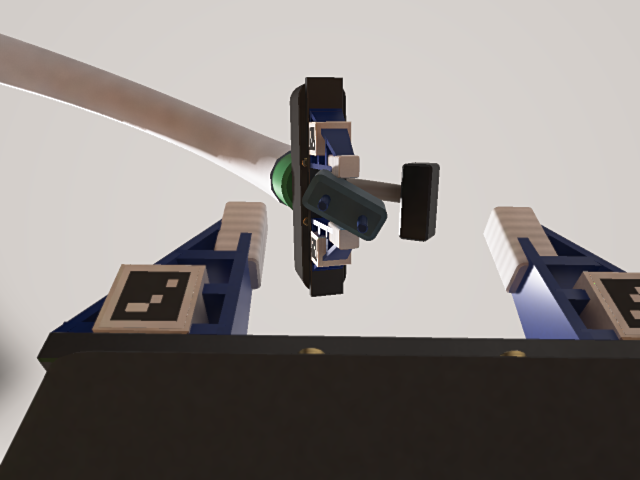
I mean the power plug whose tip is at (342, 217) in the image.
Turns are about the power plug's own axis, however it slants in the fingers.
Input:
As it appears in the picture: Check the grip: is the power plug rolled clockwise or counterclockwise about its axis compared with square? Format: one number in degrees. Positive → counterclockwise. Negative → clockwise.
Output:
-29.6

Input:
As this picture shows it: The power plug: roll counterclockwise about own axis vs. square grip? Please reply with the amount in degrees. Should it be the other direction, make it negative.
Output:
-29.6

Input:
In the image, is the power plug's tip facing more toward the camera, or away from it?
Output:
Toward

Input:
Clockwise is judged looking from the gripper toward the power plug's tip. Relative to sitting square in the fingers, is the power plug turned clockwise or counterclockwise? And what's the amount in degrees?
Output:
29.6° counterclockwise
